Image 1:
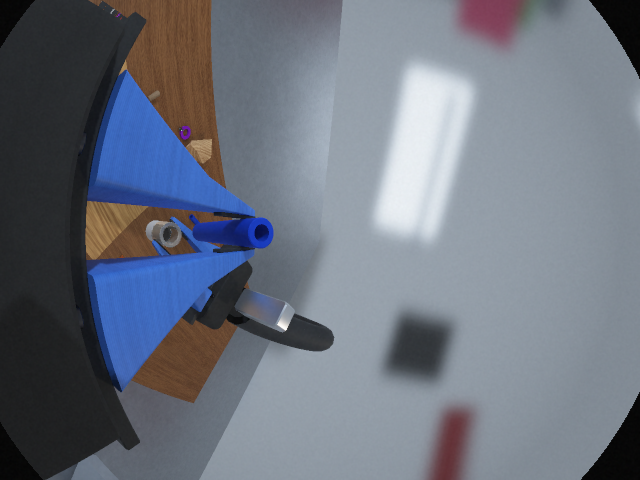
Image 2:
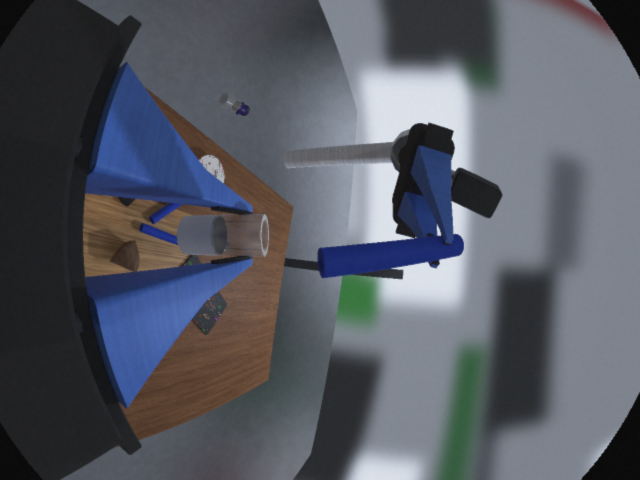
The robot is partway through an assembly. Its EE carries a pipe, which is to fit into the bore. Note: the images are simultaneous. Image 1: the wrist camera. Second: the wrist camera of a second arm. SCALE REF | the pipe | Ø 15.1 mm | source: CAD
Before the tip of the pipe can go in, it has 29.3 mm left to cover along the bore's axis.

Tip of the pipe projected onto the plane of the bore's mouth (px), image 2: (261, 262)

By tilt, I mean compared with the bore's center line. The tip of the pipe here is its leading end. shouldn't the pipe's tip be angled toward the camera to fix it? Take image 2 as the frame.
no

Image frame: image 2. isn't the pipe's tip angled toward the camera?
yes

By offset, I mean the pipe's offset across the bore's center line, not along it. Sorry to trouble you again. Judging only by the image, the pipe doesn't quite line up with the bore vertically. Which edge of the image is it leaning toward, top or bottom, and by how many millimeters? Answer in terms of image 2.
Bottom, 14.1 mm

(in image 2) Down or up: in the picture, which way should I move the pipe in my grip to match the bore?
up
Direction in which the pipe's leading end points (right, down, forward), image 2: [-0.98, 0.08, -0.20]
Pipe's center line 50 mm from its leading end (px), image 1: (224, 232)
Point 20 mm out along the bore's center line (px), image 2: (302, 235)
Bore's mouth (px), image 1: (170, 234)
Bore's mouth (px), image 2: (265, 235)

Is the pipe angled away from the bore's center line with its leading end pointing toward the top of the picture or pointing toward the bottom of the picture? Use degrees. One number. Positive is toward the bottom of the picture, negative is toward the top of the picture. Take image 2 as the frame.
5

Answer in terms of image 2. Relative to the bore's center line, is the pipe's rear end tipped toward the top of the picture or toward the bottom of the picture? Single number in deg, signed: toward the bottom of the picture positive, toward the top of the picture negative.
-5
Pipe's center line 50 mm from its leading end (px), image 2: (406, 252)
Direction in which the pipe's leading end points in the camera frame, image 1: [-0.73, -0.02, 0.69]
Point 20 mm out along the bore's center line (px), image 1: (179, 237)
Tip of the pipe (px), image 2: (321, 263)
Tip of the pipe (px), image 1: (200, 232)
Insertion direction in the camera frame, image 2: [-1.00, 0.00, 0.00]
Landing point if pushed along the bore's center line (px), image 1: (185, 229)

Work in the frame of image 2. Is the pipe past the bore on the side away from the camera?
No

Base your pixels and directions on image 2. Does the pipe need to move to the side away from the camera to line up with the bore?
Yes
